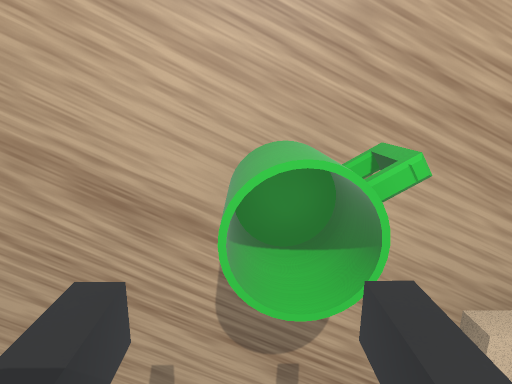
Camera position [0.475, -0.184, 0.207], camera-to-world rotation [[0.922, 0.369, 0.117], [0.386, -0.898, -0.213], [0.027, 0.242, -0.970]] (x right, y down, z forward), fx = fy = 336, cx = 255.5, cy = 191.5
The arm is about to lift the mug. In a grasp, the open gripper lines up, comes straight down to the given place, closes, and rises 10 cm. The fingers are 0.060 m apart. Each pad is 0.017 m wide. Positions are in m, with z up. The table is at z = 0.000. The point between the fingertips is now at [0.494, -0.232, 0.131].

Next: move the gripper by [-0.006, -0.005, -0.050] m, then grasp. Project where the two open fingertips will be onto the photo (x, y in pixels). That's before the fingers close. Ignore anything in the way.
[153, 244] and [302, 243]

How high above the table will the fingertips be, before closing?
0.081 m

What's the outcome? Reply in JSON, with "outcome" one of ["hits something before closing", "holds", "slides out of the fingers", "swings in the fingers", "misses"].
{"outcome": "misses"}
